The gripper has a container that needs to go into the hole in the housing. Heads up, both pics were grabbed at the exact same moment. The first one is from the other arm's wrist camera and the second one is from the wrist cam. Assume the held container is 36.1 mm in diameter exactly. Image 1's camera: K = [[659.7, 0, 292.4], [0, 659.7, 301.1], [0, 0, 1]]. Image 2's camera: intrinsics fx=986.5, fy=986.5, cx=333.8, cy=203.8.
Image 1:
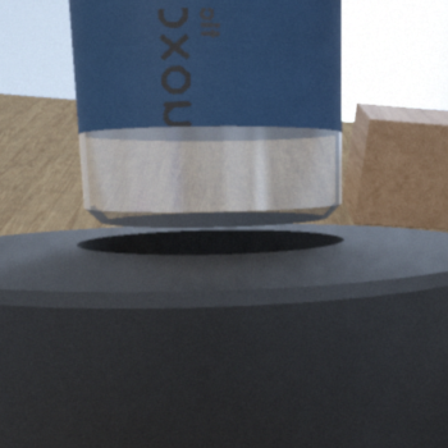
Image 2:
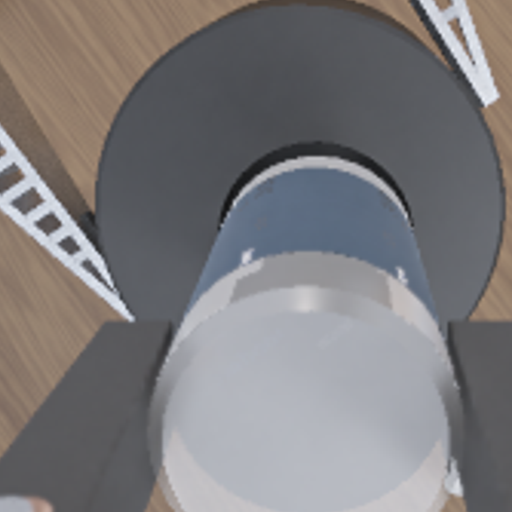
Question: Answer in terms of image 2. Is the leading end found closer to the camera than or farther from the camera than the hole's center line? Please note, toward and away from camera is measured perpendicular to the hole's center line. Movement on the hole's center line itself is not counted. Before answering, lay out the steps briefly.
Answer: Image 2: leading end at (317, 248), hole at (315, 238)
Image 1: leading end at (216, 218), hole at (213, 239)
Let g be the gap along the axis, d the offset away from image 2's camera, and s the offset to the right in image 2
s ≈ 0.4 mm
In image 2 it looks 2.0 mm out along the axis: 0.28 g + 0.96 d = 2.0
In image 1 it looks 3.1 mm out along the axis: 1.0 g + 0.07 d + 0.06 s = 3.1
Solving: g = 3.0 mm, d = 1.2 mm
Answer: Farther
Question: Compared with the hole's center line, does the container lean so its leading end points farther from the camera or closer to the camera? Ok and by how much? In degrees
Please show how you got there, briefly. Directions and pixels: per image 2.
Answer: If it were straight, the container would be seen about 17° from end-on
It's seen about 16° from end-on
Its rear end leans 17 - 16 = 1° closer to the camera, so its leading end points farther from the camera
Answer: Farther, 1°
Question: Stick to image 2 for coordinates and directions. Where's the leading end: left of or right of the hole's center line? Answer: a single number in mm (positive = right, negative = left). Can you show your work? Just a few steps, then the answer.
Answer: Leading end at (317, 248), hole at (315, 238)
Gap along the axis ≈ 3.0 mm
Pushed straight in, it lands at (317, 244)
Its miss has a component of 2.3 px right
Scale that way ≈ 5.24 px/mm
Offset = 2.3 / 5.24 = 0.4 mm
Answer: 0.4
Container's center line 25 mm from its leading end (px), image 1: (209, 34)
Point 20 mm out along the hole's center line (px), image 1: (208, 94)
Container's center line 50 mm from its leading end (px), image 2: (311, 350)
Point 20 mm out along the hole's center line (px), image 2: (313, 270)
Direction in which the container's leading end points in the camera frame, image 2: [0.00, -0.24, 0.97]
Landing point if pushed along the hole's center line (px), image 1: (216, 239)
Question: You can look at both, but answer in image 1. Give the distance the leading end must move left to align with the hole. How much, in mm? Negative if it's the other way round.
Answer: 0.5
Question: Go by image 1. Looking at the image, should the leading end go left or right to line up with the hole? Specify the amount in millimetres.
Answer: Left, 0.5 mm
